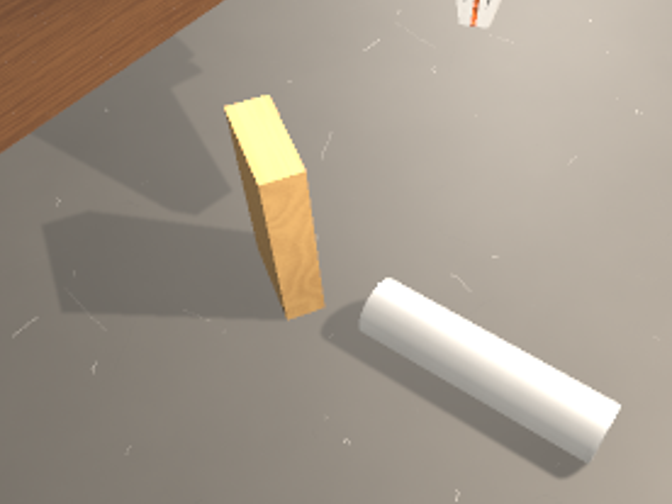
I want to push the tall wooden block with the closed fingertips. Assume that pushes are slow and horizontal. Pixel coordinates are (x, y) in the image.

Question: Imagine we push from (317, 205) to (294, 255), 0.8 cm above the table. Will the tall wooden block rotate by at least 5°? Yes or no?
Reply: Yes
